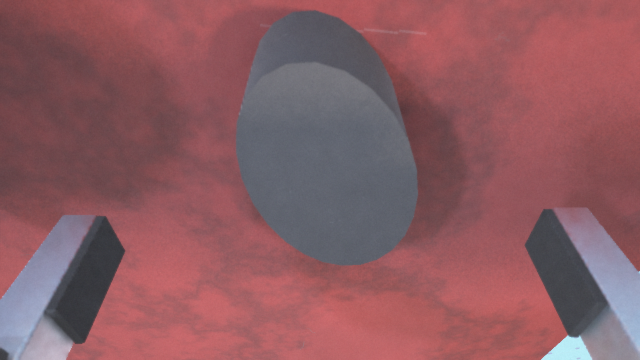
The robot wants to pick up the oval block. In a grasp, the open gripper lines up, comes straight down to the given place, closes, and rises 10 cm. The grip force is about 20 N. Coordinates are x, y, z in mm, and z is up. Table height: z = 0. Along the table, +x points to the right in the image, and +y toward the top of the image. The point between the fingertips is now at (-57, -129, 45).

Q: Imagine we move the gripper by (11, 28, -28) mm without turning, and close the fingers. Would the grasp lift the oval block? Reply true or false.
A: true

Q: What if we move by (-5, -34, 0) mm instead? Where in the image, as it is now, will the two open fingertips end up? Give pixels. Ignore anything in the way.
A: (137, 302) and (476, 298)
